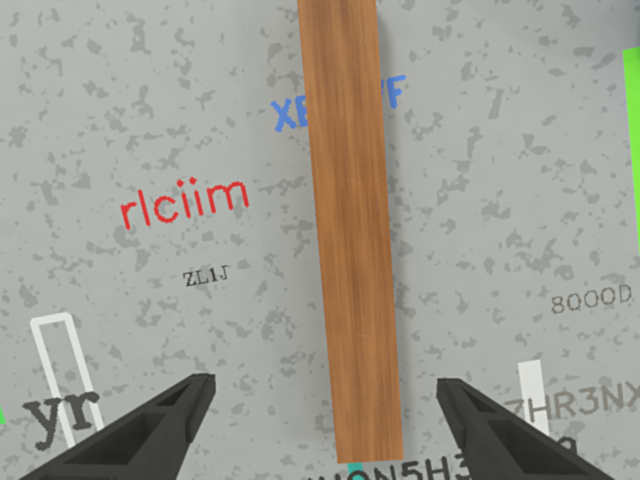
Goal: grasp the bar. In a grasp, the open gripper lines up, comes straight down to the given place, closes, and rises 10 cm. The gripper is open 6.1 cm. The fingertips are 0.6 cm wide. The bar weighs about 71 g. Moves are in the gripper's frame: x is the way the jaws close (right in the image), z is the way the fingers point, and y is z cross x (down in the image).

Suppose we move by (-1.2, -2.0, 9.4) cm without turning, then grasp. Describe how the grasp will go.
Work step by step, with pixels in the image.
Open fingertips: (235, 246) and (368, 248)
Their height above the table: 1.0 cm
Way in: a finger hits the bar at (372, 245).
Answer: A finger hits the bar on the way in.

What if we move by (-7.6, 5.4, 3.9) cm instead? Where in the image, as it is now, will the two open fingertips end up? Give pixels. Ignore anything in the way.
(42, 464) and (203, 468)

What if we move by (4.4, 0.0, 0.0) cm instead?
(376, 386) and (598, 390)

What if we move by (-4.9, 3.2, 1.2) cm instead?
(73, 456) and (266, 460)

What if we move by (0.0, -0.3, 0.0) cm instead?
(215, 371) and (436, 375)

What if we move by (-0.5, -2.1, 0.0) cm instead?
(194, 311) and (420, 315)

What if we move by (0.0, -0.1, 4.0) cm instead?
(241, 328) and (412, 331)

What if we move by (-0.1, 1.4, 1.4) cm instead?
(224, 404) and (421, 407)

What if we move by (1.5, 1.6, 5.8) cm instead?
(288, 354) and (442, 357)
